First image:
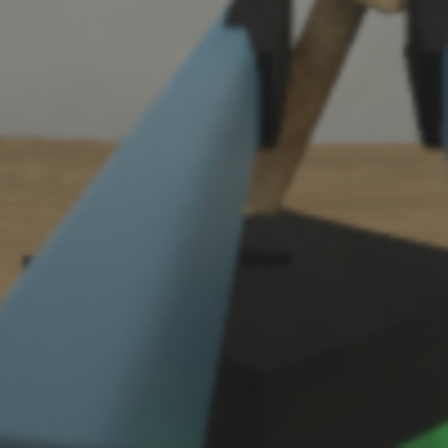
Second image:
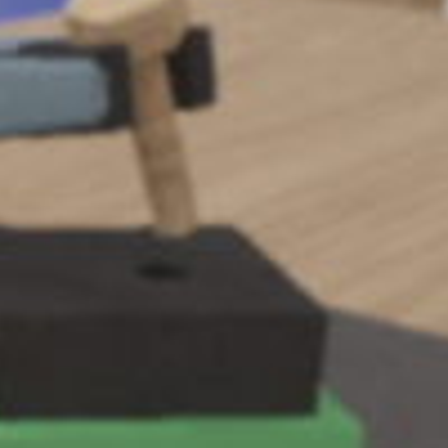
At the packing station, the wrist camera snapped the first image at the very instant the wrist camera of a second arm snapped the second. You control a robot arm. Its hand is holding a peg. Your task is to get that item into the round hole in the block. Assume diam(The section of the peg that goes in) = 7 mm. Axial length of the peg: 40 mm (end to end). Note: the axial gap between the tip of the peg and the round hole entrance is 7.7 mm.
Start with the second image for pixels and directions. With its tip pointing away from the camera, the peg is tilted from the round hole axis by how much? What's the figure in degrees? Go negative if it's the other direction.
18
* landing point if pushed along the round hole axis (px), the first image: (256, 254)
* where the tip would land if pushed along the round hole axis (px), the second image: (172, 271)
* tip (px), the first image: (255, 201)
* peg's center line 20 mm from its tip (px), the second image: (150, 110)
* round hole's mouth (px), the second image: (161, 271)
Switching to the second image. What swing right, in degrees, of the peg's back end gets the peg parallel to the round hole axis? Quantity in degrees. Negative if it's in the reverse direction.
16
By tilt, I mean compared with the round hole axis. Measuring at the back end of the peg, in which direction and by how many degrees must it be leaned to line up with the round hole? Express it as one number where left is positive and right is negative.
-16°
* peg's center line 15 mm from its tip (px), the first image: (297, 104)
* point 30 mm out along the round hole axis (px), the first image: (261, 41)
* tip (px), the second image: (177, 223)
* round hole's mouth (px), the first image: (263, 257)
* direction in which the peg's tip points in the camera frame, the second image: [0.29, 0.77, 0.57]
